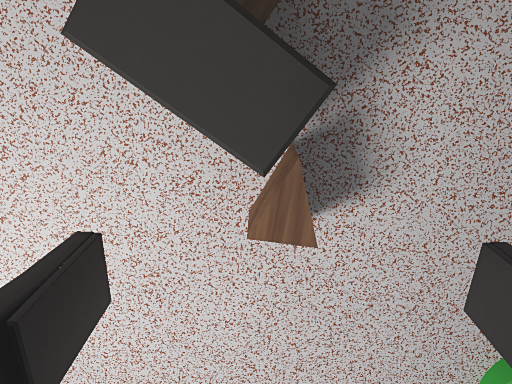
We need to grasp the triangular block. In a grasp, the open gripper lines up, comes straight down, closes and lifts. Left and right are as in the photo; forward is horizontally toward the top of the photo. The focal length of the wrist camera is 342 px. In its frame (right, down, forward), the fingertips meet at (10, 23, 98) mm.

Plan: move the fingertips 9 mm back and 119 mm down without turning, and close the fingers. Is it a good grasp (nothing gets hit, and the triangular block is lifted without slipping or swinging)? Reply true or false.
true

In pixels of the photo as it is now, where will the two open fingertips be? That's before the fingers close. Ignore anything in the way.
(189, 174) and (357, 178)

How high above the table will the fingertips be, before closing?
10 mm

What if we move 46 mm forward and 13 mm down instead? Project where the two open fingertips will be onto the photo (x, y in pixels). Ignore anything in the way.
(101, 95) and (481, 105)

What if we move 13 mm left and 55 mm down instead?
(130, 198) and (369, 204)
